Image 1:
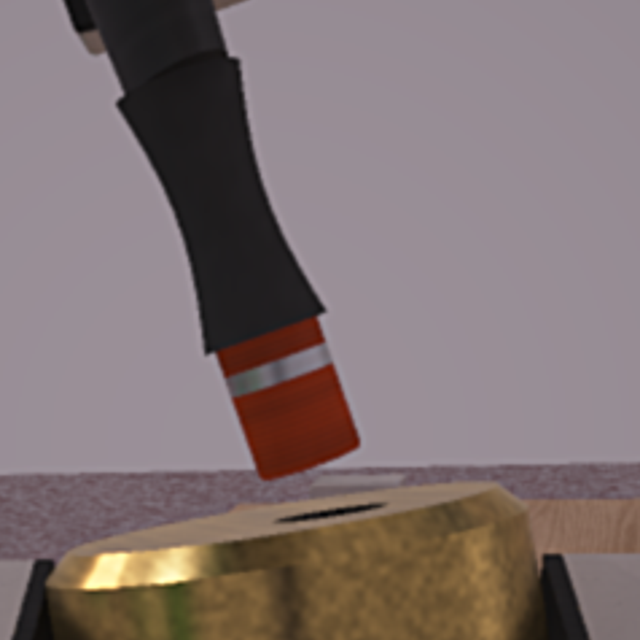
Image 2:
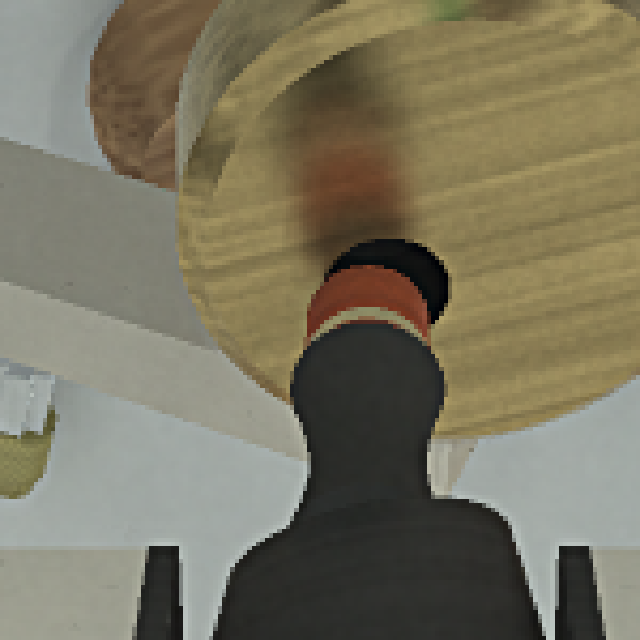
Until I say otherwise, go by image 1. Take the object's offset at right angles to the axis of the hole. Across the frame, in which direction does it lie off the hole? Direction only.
left

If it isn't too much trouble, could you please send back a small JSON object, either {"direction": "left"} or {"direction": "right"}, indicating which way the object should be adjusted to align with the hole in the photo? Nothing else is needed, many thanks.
{"direction": "right"}

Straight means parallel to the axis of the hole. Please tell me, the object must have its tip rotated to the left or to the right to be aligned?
To the left.

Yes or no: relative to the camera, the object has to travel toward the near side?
No

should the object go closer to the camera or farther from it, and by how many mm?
farther from the camera, 1.9 mm

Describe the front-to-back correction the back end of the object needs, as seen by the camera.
Leaning away from the camera
